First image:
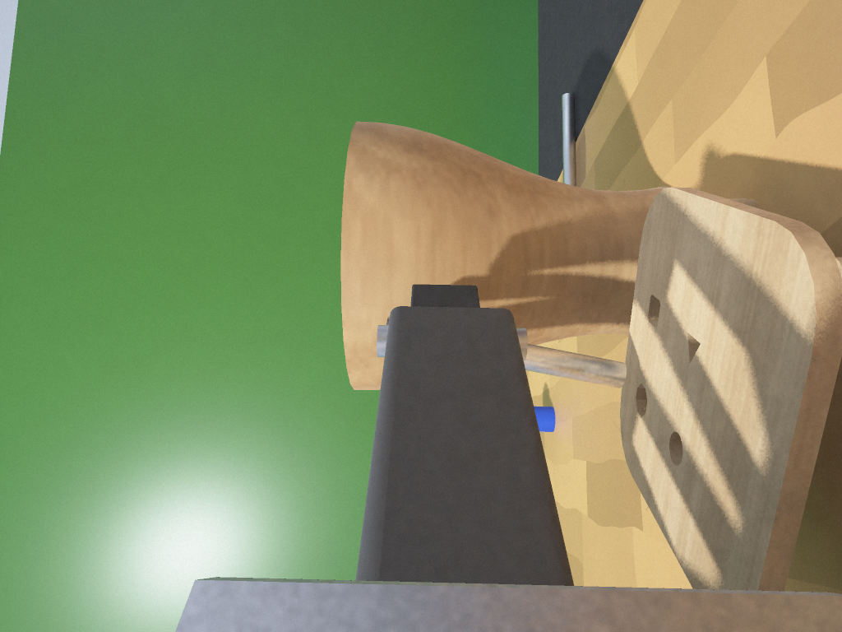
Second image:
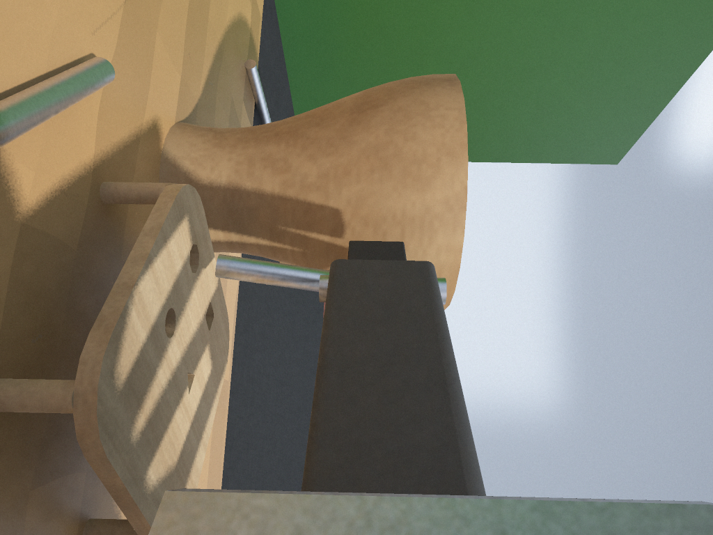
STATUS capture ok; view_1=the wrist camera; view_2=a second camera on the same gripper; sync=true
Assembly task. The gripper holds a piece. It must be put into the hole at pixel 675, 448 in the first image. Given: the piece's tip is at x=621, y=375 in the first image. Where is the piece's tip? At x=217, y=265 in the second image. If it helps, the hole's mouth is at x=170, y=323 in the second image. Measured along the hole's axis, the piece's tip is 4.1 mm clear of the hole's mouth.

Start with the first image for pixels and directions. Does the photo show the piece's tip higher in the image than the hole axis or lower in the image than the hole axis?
Higher
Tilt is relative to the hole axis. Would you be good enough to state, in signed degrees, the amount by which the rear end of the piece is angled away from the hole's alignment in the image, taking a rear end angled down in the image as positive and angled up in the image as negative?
-9°
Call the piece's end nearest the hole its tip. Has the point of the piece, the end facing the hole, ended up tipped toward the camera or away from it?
Away from it
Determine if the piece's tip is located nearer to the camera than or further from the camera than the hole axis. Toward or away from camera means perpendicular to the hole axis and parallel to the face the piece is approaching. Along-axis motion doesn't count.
Further
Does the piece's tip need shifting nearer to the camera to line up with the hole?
Yes
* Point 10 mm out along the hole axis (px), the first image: x=621, y=447
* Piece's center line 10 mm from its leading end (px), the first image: x=576, y=366
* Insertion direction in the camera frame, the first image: [1.00, 0.02, -0.01]
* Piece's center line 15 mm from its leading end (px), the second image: x=278, y=274
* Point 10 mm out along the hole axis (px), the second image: x=218, y=324
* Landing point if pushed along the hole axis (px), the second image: x=200, y=265
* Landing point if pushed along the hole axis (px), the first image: x=640, y=375
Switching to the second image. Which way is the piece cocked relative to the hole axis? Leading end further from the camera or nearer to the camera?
Nearer
